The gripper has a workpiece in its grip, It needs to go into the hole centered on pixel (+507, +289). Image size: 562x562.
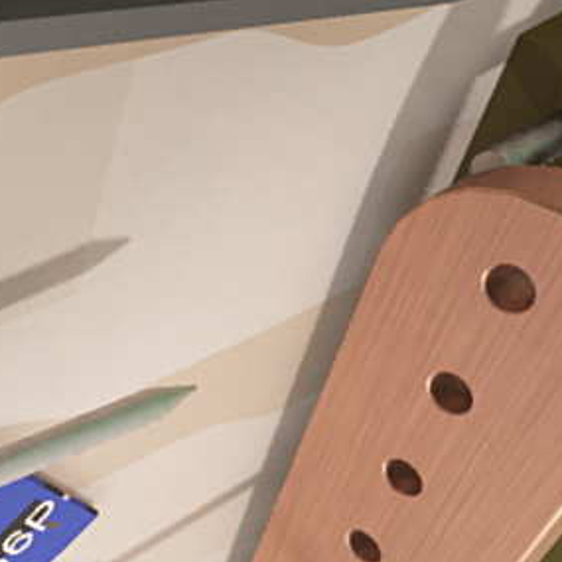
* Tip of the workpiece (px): (195, 387)
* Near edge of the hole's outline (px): (528, 278)
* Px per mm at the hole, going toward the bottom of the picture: 8.6
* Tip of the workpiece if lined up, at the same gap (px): (232, 453)
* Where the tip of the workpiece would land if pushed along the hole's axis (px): (473, 228)

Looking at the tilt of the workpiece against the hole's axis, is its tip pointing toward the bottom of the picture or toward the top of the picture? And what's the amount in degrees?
6° down

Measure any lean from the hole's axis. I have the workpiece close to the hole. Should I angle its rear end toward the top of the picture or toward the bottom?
Bottom

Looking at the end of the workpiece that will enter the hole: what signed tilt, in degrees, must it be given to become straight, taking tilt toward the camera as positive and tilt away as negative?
6°

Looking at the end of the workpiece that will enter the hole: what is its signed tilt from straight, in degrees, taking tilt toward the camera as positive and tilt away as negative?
-6°
